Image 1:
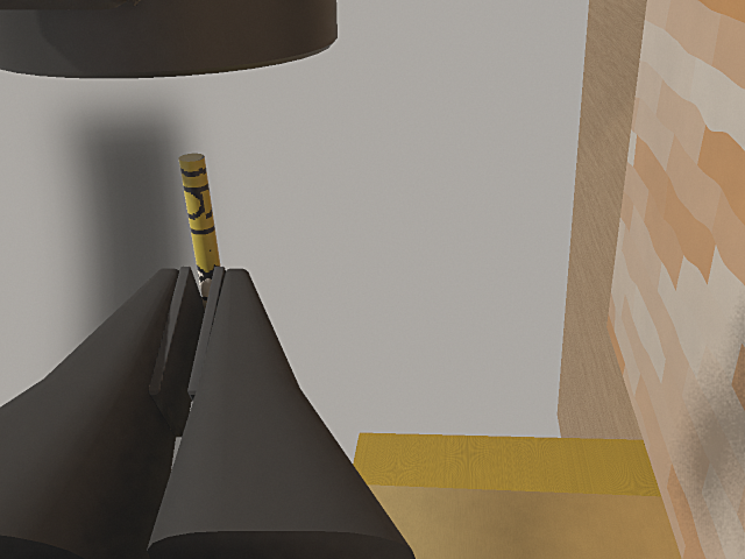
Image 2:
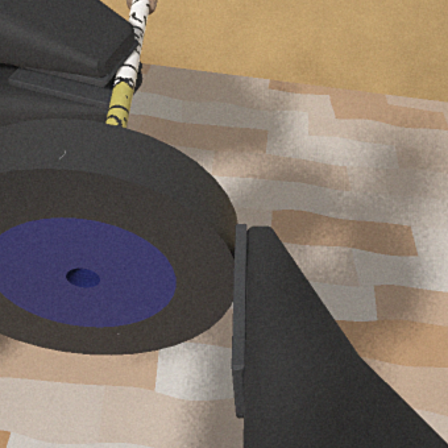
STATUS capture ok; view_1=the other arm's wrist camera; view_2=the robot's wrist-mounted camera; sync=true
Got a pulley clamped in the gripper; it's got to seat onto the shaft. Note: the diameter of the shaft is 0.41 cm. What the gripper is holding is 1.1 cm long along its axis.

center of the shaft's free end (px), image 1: [191, 157]
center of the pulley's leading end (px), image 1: [169, 43]
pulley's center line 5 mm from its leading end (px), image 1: [163, 6]
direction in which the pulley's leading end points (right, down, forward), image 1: [0.00, 0.86, 0.50]
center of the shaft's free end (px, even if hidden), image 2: [109, 158]
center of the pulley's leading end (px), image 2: [93, 226]
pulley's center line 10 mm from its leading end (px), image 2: [83, 274]
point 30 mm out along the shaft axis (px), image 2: [82, 290]
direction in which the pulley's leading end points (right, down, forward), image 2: [-0.02, -0.76, 0.65]
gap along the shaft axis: 17.2 mm
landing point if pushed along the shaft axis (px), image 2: [108, 155]
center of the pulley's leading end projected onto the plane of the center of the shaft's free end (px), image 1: [187, 157]
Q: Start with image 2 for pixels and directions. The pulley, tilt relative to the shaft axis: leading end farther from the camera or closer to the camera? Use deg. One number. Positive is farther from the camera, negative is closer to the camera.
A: 0
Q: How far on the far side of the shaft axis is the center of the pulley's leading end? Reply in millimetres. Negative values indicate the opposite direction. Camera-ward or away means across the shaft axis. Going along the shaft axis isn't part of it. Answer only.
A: -0.5
